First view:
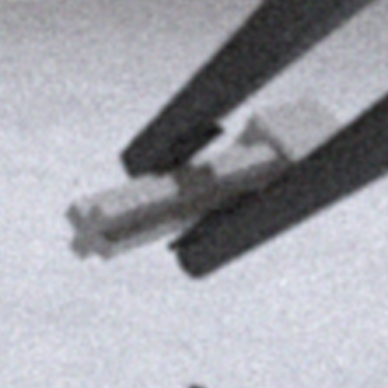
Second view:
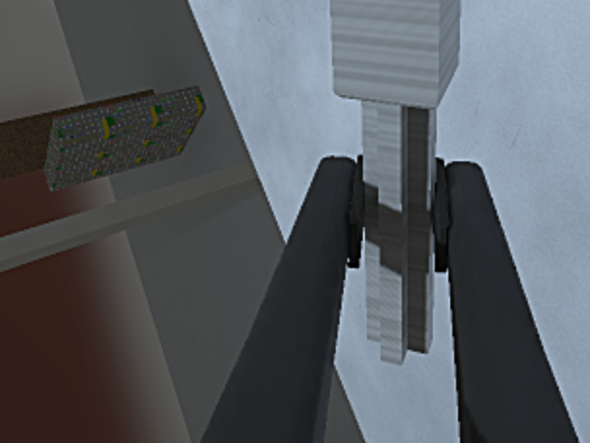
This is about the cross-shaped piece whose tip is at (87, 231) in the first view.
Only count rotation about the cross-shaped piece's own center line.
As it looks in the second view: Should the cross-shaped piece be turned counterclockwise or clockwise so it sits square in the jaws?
Counterclockwise

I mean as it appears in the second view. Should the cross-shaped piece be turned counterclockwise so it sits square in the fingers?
Yes
